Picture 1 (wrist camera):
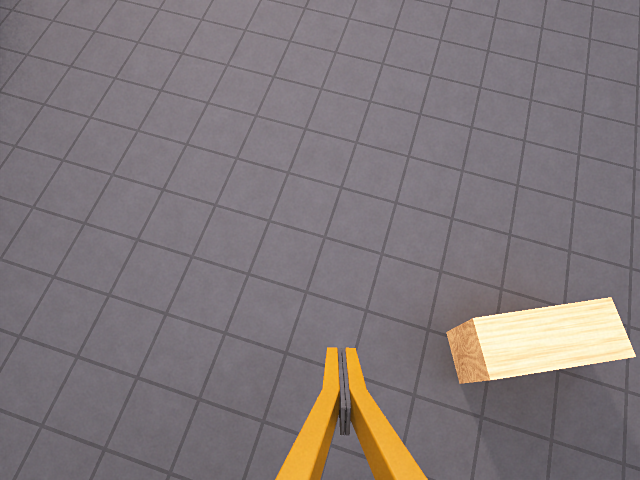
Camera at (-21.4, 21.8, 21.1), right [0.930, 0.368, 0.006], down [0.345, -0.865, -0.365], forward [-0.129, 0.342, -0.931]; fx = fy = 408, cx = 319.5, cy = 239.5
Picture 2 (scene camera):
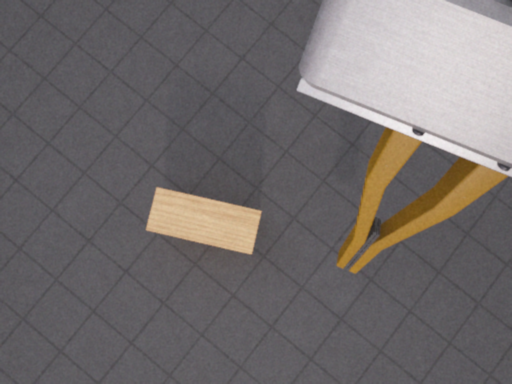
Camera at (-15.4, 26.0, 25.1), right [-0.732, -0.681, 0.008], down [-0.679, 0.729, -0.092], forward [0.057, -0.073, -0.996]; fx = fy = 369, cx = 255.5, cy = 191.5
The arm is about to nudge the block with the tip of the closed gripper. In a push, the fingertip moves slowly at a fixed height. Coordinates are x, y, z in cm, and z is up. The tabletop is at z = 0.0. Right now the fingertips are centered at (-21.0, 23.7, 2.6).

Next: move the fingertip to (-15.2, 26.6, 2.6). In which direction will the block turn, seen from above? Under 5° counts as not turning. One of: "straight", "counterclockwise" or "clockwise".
straight

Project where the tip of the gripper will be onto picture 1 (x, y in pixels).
(487, 346)

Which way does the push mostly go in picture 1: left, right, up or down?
right

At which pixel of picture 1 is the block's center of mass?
(530, 343)
